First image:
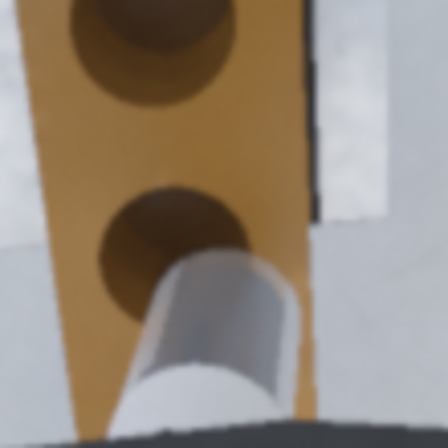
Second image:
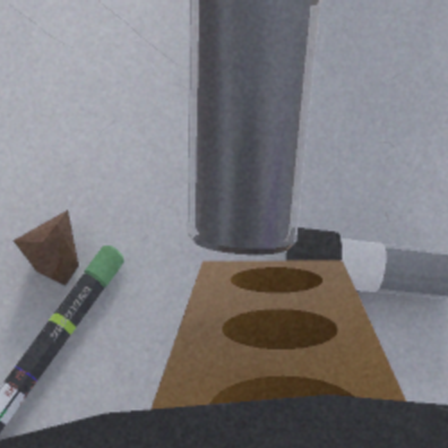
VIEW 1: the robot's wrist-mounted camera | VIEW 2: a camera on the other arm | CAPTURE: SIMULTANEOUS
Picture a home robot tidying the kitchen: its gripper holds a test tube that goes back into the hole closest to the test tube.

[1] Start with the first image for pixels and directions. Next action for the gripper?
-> Tilt the test tube's rear end 4.4° right, pivoting on its tip. Shift the test tube 5.5 mm left and 1.2 mm to the near side. Then push it straight in.
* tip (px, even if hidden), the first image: [225, 316]
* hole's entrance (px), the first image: [175, 261]
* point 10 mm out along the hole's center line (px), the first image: [171, 297]
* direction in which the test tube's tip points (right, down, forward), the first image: [0.14, -0.51, 0.85]
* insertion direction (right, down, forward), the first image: [0.07, -0.51, 0.86]
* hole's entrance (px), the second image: [279, 327]
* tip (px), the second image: [241, 242]
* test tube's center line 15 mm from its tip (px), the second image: [248, 117]
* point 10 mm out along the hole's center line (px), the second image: [280, 256]
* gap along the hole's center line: 11.4 mm
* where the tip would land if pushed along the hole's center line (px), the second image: [242, 322]
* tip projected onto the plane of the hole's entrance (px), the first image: [226, 274]
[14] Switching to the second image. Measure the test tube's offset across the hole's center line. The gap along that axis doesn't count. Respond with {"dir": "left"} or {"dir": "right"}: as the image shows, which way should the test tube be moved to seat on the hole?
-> {"dir": "right"}
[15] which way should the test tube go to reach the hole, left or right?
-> right
